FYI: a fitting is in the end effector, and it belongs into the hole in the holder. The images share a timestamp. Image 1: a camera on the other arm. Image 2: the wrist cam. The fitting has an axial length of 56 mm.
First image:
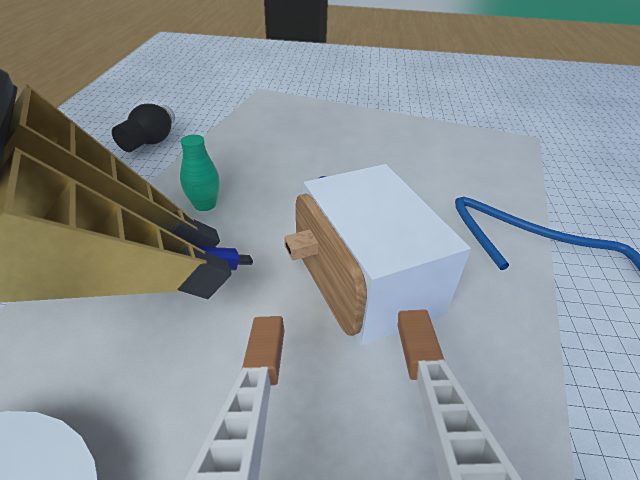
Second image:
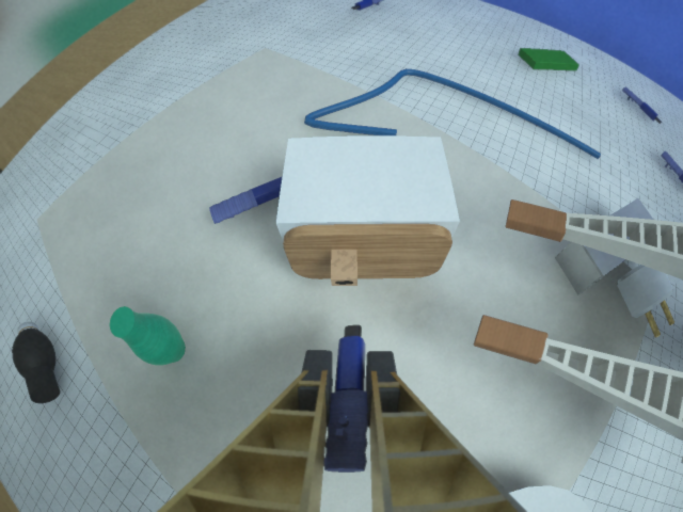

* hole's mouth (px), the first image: (288, 248)
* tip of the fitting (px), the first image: (250, 259)
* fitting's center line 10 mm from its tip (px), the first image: (229, 259)
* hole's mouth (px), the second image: (344, 282)
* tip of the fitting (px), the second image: (353, 327)
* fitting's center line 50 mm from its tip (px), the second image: (345, 453)
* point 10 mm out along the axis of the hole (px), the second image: (344, 305)
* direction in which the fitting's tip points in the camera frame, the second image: [0.07, -0.66, 0.74]
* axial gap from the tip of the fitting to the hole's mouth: 20.1 mm
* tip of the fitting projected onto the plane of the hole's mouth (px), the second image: (353, 280)
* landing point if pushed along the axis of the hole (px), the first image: (290, 249)
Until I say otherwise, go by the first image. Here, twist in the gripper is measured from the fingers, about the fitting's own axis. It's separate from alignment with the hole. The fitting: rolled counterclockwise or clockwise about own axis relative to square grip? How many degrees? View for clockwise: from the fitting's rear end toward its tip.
counterclockwise, 15 degrees
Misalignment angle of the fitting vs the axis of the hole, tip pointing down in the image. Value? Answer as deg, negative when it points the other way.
16
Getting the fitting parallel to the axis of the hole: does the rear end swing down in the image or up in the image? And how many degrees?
down, 16 degrees
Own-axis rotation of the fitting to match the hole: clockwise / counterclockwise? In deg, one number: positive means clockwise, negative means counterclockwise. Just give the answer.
14
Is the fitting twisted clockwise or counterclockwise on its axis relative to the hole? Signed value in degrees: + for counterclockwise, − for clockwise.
14
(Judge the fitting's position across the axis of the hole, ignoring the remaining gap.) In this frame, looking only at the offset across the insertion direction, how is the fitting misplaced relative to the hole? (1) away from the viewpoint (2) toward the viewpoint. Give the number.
2
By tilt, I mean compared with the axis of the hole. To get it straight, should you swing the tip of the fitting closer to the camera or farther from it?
closer
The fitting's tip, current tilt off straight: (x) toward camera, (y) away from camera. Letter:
y
